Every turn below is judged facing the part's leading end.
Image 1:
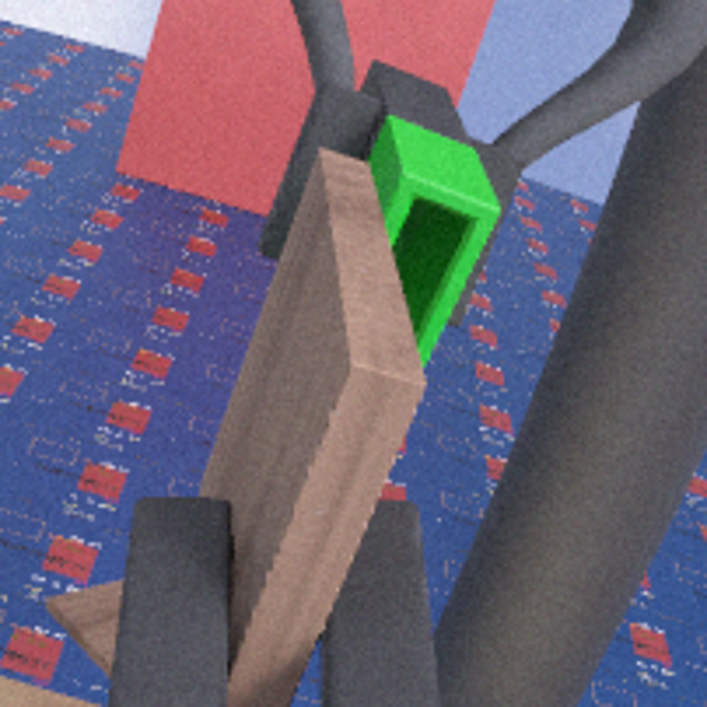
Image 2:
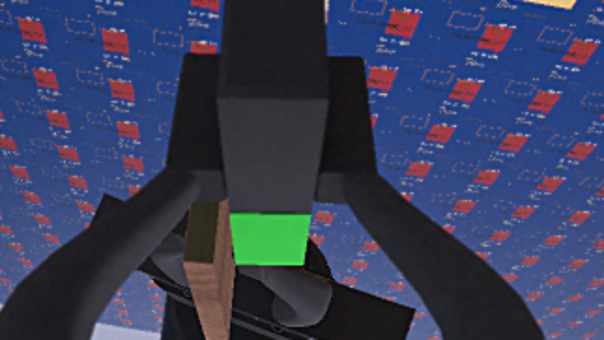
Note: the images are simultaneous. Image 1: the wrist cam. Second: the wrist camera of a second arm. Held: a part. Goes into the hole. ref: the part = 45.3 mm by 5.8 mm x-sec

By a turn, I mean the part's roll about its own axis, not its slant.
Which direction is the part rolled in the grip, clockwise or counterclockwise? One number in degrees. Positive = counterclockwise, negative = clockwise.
18

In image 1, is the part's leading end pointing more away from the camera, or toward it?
Away
